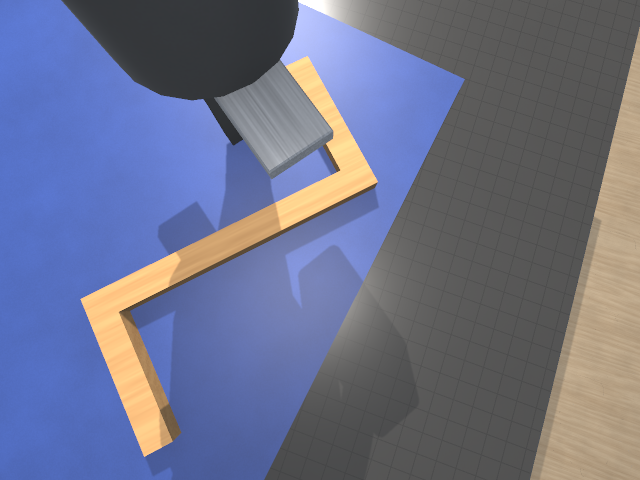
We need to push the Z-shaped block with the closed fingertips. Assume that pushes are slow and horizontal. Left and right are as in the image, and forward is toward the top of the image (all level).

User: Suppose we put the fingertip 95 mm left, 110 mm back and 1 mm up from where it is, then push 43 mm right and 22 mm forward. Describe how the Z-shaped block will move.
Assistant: It slides along with almost no turn.
